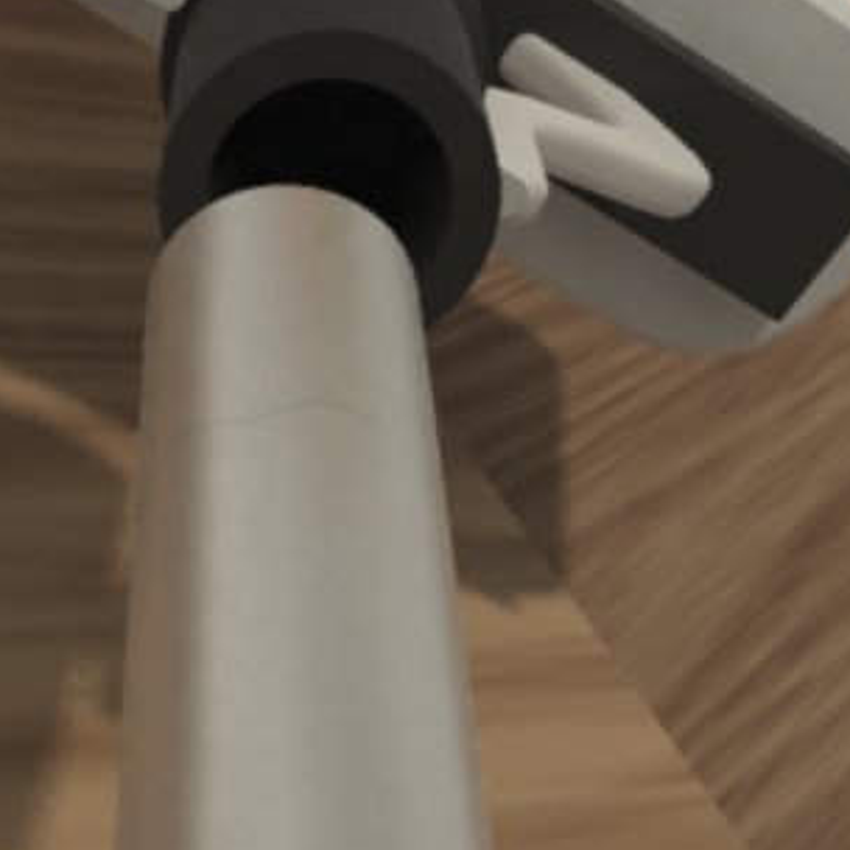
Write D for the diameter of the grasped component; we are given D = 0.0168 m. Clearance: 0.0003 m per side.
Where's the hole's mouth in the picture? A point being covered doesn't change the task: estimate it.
(328, 201)
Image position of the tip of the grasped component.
(281, 292)
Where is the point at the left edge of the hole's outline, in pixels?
(204, 204)
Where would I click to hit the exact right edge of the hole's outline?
(453, 198)
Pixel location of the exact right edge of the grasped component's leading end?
(383, 289)
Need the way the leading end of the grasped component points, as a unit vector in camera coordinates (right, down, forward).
[0.02, -0.62, 0.79]
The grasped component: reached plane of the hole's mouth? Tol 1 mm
no
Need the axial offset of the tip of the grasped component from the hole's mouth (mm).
19
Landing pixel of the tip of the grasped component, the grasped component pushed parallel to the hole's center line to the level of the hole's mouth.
(282, 193)
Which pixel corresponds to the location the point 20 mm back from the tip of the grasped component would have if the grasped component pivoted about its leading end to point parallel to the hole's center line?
(279, 427)
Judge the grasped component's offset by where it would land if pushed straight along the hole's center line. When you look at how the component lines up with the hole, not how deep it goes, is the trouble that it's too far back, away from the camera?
No
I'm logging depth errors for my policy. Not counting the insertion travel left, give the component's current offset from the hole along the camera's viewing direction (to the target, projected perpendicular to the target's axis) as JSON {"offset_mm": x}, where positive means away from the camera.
{"offset_mm": -1}
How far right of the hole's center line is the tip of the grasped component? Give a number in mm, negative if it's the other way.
-3
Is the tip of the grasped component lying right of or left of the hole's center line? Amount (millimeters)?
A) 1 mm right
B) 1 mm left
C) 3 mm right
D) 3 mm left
D
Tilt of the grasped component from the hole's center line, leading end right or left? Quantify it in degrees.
1 degree left
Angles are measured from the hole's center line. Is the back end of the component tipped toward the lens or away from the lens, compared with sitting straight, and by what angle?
Away from the lens, 8°
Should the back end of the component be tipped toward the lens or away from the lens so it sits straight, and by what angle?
Toward the lens, 8°
